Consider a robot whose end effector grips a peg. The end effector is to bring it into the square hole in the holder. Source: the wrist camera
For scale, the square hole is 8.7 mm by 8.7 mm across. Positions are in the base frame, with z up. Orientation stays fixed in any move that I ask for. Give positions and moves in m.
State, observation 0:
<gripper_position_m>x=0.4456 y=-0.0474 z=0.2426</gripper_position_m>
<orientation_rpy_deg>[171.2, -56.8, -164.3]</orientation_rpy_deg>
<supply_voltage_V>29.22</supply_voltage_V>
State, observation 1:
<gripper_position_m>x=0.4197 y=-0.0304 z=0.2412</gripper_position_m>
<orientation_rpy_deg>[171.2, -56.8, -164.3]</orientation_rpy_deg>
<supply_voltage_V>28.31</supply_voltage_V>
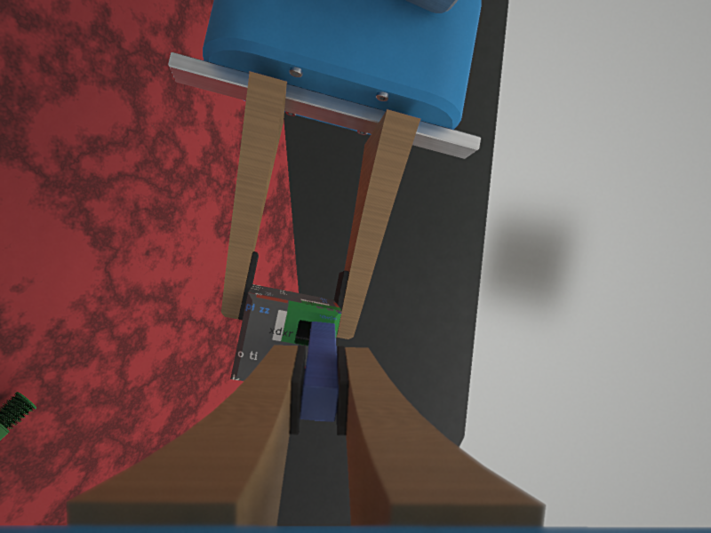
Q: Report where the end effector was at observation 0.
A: x=0.4456 y=-0.0474 z=0.2426
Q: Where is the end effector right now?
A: x=0.4197 y=-0.0304 z=0.2412
